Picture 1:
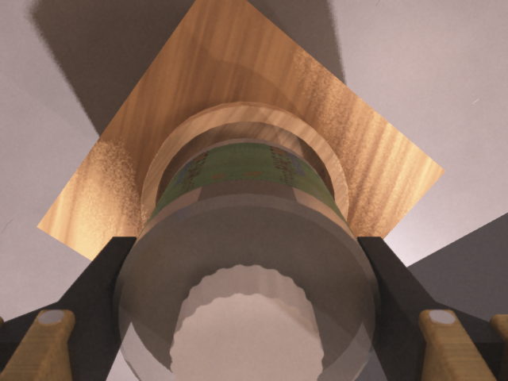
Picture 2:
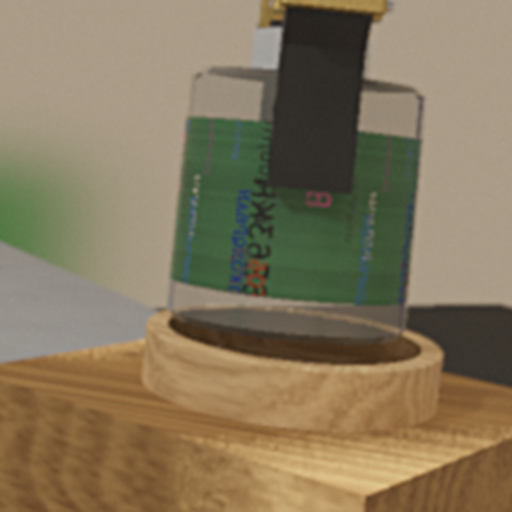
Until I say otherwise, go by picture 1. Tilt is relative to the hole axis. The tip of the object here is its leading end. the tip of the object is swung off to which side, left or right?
right
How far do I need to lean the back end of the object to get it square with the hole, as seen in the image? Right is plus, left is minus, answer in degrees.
4°
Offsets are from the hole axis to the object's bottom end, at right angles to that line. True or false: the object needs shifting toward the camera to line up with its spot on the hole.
True
